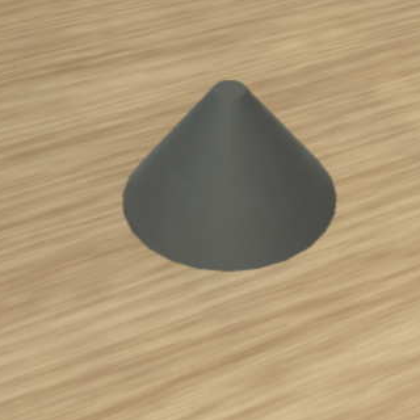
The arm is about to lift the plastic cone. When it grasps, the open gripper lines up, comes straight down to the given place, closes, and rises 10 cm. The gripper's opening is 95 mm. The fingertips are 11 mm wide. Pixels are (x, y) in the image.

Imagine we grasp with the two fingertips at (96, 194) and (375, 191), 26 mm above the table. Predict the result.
The fingers miss it, and close on air.
